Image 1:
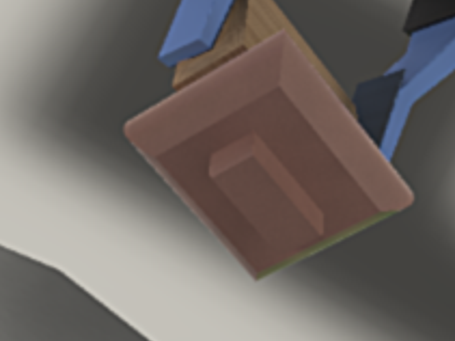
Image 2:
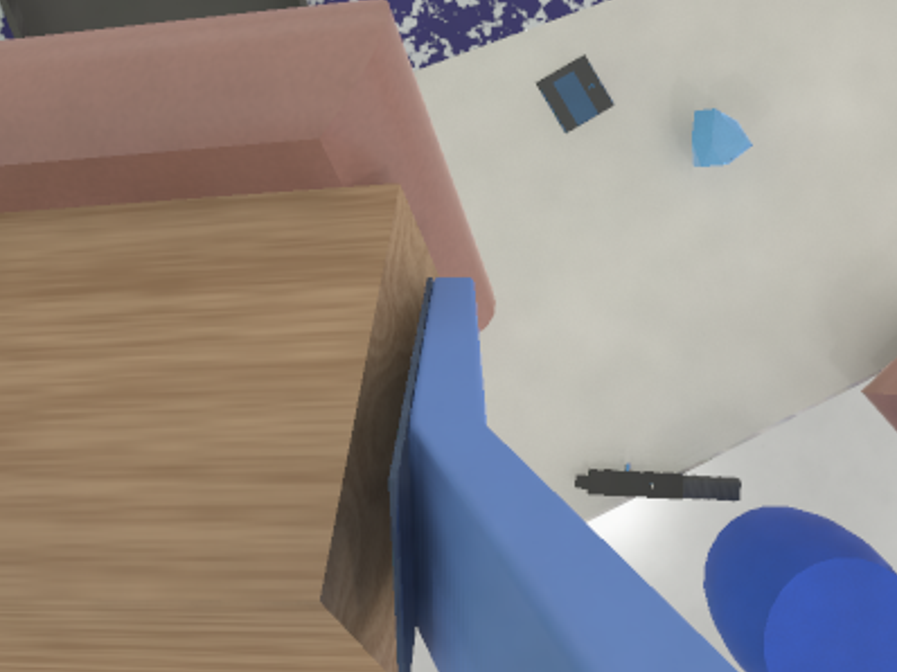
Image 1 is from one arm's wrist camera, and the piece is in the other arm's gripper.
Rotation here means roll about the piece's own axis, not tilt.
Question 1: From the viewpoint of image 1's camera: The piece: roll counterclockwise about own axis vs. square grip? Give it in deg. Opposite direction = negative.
-11
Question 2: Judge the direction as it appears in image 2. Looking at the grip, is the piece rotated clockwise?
No
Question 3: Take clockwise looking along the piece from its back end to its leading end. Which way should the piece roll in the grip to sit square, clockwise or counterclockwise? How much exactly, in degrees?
11° clockwise
